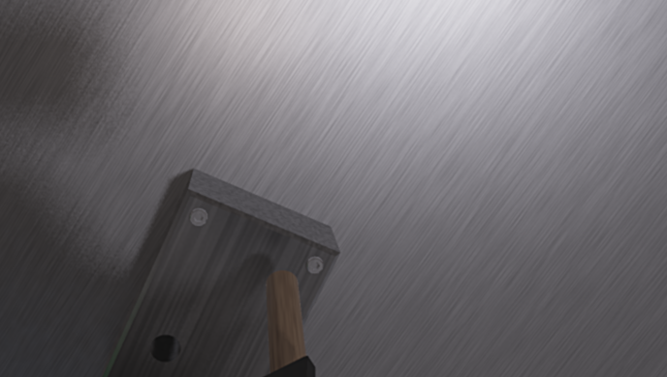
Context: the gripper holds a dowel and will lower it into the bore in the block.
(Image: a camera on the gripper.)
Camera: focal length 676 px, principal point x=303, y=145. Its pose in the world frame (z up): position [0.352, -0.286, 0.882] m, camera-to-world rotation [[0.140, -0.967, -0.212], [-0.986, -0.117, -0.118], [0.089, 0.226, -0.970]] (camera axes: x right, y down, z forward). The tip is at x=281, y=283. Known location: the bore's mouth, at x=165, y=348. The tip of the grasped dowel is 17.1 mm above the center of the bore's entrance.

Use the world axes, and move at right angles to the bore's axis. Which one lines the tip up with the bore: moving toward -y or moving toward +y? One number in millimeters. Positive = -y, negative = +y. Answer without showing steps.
-28
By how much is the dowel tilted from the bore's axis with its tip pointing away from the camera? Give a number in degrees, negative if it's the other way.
-11
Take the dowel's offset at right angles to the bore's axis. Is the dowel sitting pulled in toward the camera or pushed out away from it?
Pulled in toward the camera, 28 mm.
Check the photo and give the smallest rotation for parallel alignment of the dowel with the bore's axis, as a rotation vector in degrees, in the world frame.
[-1, 11, 0]
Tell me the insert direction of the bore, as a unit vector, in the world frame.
[0.00, 0.00, -1.00]
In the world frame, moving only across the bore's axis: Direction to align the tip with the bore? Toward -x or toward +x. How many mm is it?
30 mm -x
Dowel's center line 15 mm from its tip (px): x=285, y=323
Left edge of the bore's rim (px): x=150, y=348
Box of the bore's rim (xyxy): [150, 334, 180, 362]
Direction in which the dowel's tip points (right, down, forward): [-0.08, -0.41, 0.91]
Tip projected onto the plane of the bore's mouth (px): x=278, y=257
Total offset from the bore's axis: 41 mm
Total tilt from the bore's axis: 11°
